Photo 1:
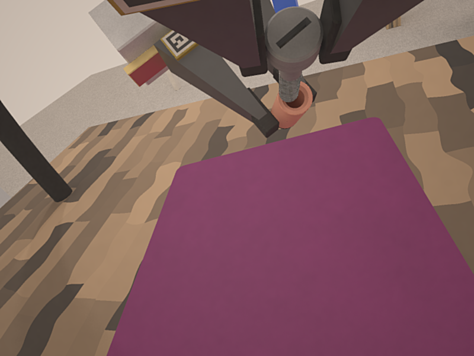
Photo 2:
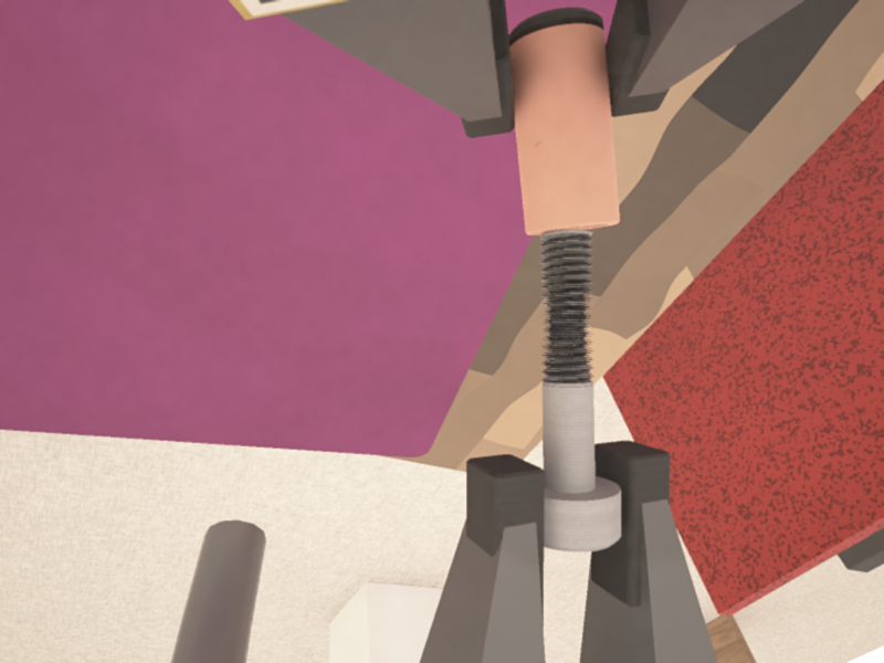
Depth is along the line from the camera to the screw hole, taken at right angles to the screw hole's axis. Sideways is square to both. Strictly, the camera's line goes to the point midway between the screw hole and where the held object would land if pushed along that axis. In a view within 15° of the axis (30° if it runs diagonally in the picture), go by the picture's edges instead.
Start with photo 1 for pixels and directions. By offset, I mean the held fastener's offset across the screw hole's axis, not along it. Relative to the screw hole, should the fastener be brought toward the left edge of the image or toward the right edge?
It should be brought toward the right edge.
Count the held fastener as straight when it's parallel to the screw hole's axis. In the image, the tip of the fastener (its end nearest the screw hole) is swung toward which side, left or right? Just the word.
right
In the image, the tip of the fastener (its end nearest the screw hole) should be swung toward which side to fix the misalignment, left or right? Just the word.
left
